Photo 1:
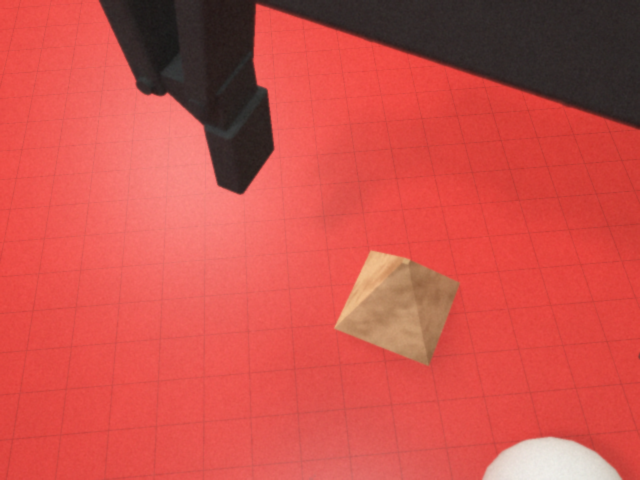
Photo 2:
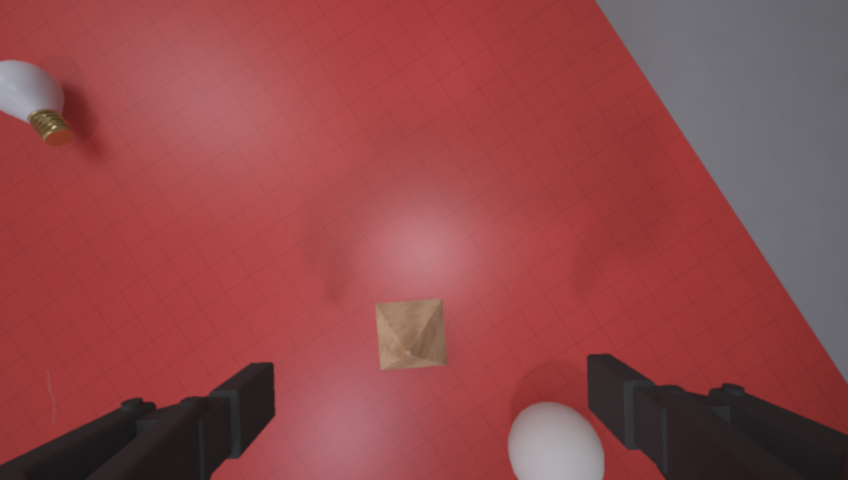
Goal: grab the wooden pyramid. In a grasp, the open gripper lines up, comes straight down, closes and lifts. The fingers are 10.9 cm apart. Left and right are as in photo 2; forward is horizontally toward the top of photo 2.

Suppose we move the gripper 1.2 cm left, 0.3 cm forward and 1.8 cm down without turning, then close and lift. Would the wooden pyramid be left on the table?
Yes.

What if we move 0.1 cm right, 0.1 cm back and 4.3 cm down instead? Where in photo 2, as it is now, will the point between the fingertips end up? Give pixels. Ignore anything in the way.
(431, 350)

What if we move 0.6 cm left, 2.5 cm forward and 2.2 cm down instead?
(415, 303)

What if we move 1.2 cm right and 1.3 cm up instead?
(468, 402)

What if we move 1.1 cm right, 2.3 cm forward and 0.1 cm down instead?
(461, 319)

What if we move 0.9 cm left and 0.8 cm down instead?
(406, 376)

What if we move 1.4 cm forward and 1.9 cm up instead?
(431, 364)

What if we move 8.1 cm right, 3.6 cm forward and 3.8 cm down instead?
(608, 273)
